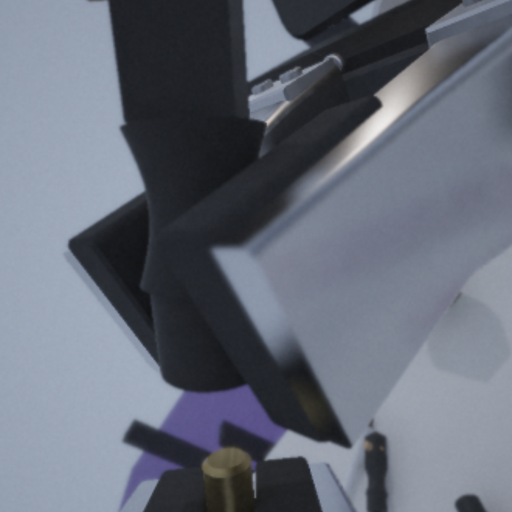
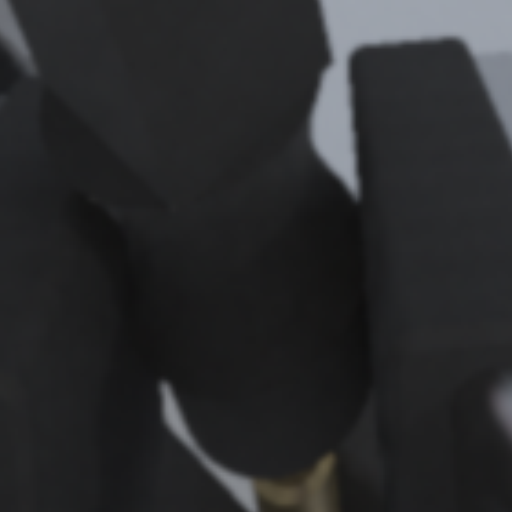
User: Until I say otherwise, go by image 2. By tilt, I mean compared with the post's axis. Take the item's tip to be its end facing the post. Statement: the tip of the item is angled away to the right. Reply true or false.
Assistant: true
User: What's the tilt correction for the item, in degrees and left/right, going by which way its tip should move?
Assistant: 5° left
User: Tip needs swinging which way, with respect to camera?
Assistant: Away from the camera.
